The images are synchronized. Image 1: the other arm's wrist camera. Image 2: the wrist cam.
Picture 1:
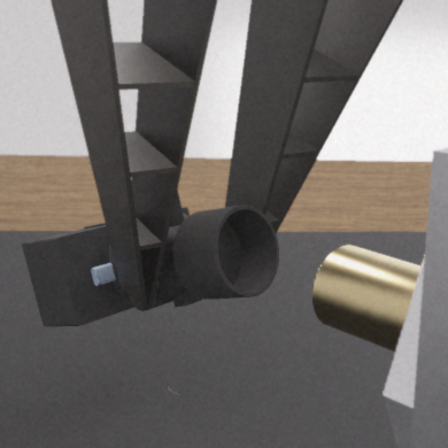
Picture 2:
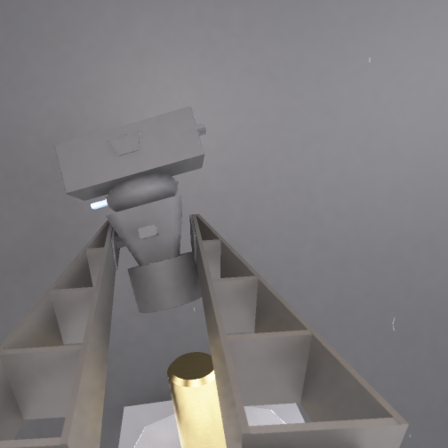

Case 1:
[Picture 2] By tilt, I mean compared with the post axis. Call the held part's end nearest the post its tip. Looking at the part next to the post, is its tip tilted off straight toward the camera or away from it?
Its tip is tilted off toward the camera.

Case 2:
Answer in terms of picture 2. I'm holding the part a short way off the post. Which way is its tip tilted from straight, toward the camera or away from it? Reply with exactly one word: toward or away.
toward

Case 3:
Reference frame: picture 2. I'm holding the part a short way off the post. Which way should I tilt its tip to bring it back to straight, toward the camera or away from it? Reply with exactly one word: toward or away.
away

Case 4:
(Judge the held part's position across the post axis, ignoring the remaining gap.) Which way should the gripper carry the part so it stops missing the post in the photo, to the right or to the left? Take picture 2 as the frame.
It should carry it to the right.

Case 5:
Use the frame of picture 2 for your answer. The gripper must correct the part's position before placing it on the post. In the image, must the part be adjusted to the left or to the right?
To the right

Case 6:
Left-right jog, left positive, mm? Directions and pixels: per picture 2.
-5 mm

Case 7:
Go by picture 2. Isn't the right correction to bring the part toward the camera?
No

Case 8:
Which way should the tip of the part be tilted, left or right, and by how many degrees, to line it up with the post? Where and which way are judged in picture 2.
Left, 5 degrees

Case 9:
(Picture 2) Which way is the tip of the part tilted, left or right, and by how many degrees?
Right, 5 degrees
